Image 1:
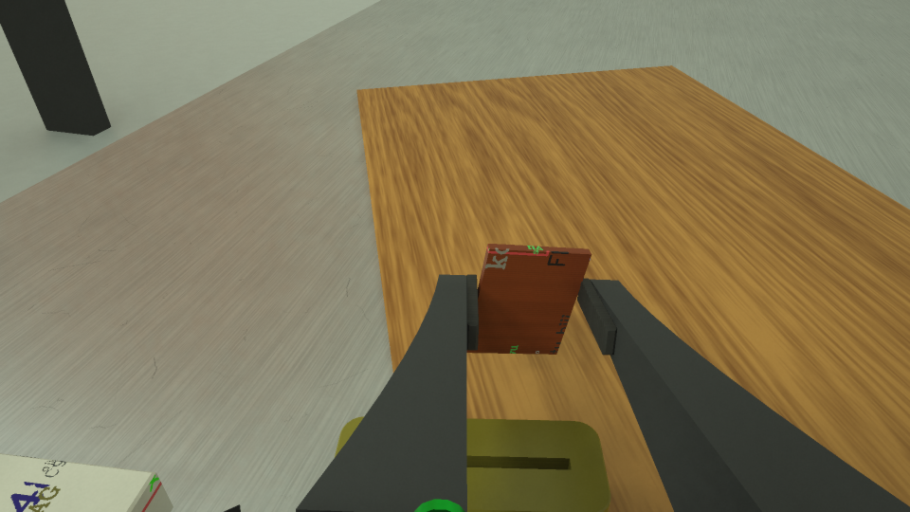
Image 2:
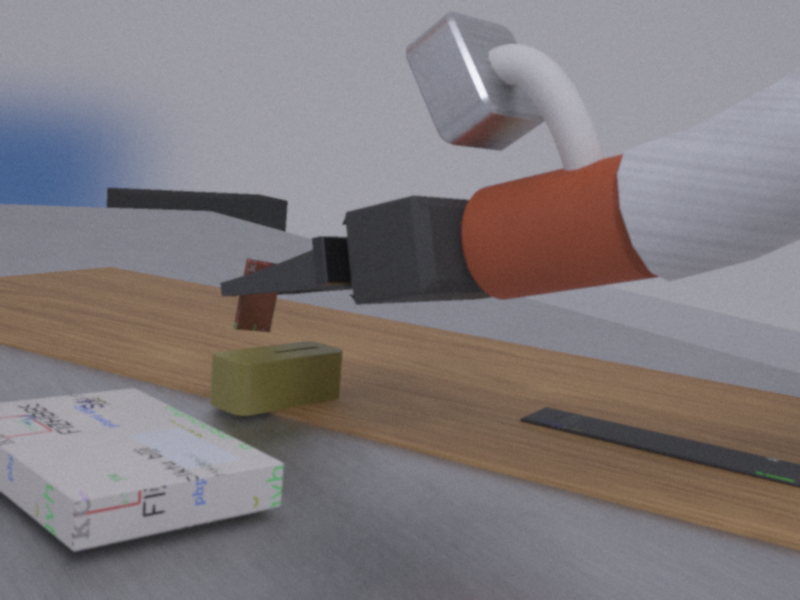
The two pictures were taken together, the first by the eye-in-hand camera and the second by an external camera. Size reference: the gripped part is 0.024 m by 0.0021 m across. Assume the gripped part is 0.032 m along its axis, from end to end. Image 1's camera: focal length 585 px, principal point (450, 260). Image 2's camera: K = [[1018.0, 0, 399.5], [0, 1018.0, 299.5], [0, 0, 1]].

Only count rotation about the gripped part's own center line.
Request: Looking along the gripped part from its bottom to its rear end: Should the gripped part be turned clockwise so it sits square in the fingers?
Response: no
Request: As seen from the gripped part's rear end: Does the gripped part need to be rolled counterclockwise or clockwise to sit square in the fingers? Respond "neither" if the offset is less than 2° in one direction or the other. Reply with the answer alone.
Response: clockwise
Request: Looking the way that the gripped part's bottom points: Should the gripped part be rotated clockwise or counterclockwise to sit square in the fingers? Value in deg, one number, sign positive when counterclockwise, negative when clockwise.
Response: -9.3
